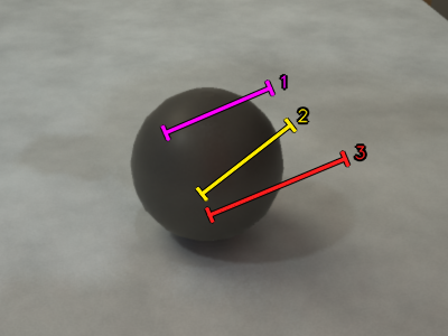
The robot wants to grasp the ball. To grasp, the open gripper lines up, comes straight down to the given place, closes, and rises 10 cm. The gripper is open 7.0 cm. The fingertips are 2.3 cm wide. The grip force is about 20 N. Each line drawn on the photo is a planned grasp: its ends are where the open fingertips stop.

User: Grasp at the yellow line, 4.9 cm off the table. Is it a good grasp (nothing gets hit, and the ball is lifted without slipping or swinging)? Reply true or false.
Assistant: false
